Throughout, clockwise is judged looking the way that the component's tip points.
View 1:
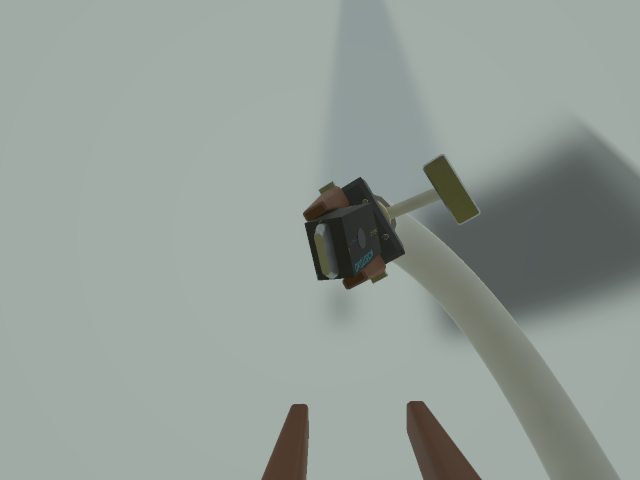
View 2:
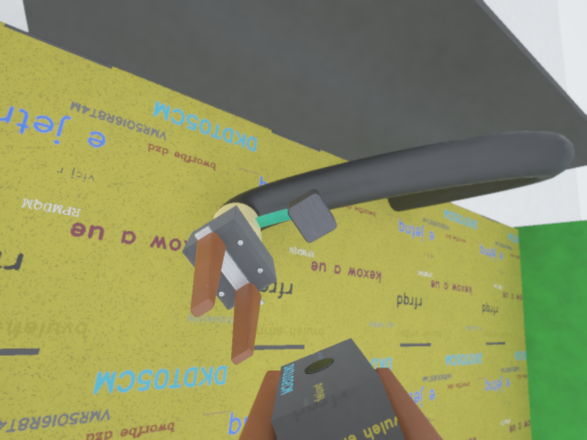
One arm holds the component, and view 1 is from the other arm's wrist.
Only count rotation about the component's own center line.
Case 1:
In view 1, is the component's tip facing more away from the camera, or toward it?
Toward
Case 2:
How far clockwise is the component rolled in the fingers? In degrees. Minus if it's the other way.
-20
